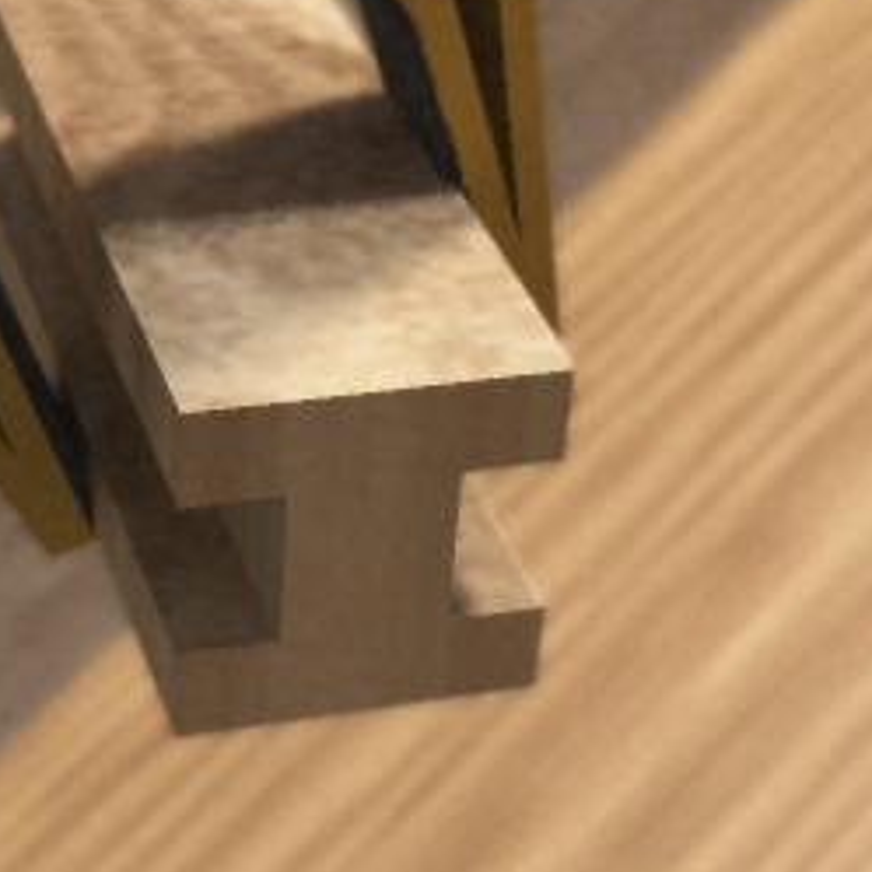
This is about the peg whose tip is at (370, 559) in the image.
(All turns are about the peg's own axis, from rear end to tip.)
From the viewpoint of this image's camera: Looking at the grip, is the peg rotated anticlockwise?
No

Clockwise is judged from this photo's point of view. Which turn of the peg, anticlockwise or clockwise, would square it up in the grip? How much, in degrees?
Anticlockwise, 20 deg

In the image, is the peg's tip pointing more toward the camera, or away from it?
Toward

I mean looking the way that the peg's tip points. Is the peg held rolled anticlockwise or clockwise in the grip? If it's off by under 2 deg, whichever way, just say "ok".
Anticlockwise
